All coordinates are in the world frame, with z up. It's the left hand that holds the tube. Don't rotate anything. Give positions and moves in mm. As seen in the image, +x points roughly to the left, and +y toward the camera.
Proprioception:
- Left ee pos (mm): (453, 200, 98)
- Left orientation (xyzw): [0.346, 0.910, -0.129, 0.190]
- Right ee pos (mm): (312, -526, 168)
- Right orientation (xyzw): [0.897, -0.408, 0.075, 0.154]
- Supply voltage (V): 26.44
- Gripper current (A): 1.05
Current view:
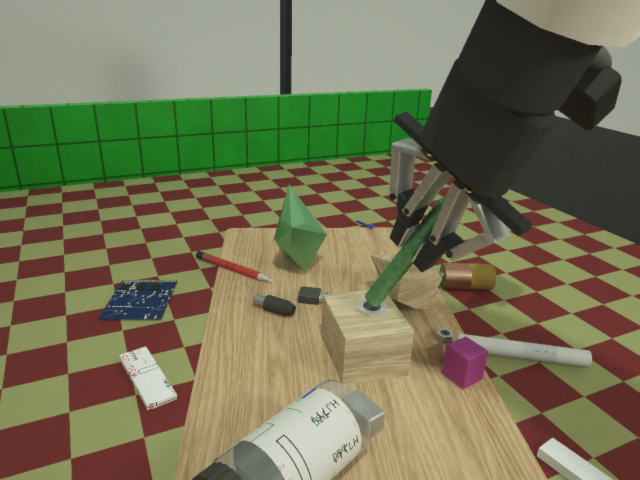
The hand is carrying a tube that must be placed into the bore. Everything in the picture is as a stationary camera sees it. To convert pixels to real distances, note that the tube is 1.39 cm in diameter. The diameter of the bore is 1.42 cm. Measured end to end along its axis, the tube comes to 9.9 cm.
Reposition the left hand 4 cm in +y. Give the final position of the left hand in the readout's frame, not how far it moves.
(453, 240, 98)
